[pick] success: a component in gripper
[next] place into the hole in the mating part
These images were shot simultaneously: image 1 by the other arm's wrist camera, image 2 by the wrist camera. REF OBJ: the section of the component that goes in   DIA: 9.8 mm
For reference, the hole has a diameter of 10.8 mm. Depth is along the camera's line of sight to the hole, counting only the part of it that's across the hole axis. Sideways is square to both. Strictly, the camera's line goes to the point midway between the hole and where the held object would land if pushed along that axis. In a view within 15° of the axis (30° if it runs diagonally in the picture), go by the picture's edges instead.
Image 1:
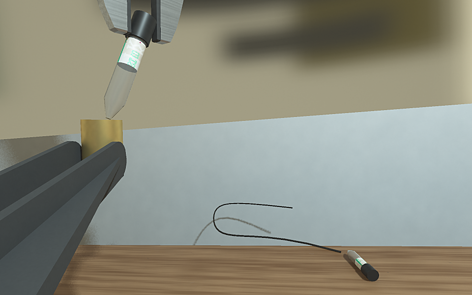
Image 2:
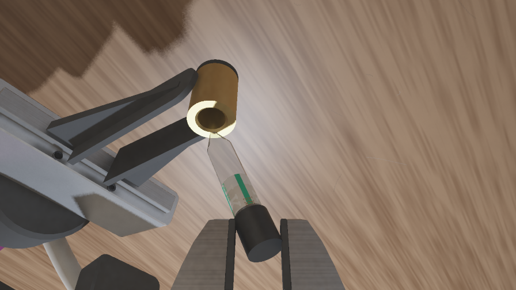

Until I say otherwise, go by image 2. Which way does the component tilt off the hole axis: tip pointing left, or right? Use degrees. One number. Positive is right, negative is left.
-21.3

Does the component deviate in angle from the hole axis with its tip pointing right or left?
Left

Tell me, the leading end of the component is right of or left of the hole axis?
Right

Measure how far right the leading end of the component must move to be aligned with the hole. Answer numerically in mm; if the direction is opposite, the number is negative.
-1.2

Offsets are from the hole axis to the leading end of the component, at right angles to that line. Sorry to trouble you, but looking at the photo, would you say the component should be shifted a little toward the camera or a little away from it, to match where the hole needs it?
toward

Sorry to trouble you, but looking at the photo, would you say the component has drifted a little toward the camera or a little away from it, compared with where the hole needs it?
away
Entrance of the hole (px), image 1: (102, 119)
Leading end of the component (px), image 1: (108, 118)
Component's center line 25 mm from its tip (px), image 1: (125, 71)
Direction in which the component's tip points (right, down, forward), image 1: [-0.27, 0.95, -0.18]
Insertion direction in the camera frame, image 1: [-0.01, 1.00, 0.09]
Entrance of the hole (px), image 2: (211, 120)
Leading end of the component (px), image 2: (212, 133)
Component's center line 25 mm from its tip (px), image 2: (233, 179)
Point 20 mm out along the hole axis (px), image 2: (206, 157)
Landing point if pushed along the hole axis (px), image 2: (213, 132)
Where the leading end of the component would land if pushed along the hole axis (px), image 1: (108, 119)

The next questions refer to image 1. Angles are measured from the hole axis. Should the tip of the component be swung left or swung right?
It should be swung right.

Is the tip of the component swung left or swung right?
It's swung left.
